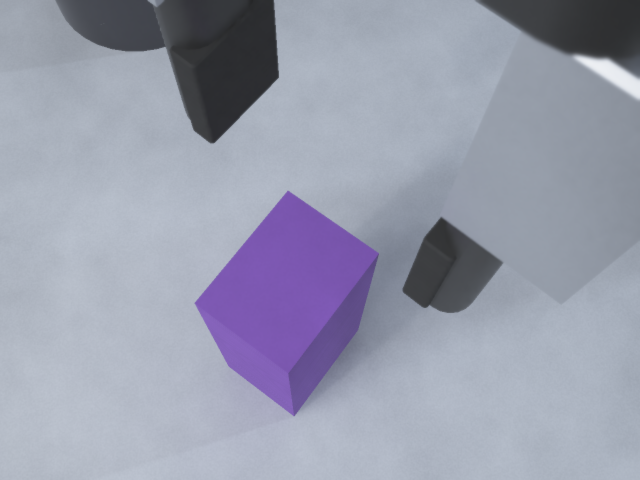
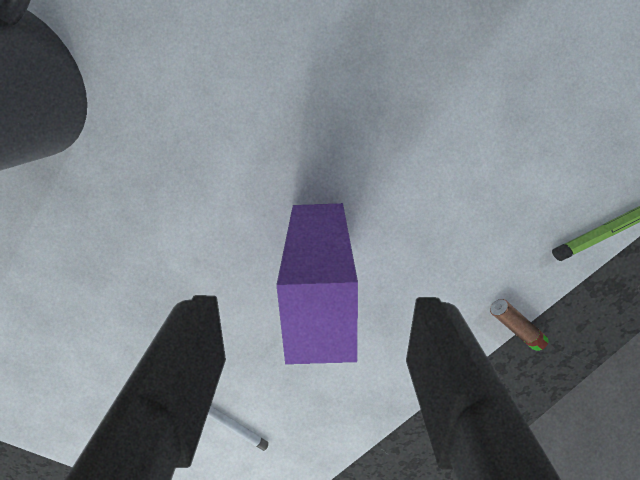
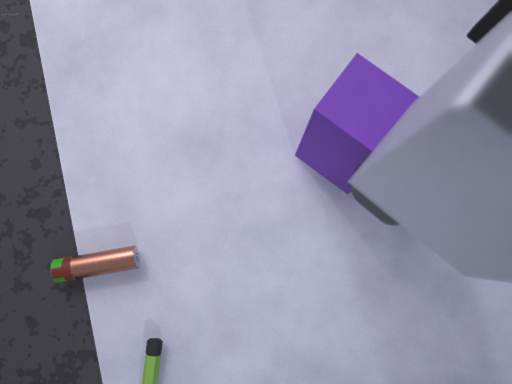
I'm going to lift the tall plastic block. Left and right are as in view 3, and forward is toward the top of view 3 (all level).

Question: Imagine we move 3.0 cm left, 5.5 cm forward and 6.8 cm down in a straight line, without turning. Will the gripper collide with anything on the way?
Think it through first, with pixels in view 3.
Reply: Path of the gripper's tip: [445, 118] to [328, 58]
Height above the table: 12.1 cm to 5.3 cm
After 4.8 cm, a finger hits the tall plastic block at [311, 113].
Answer: Yes
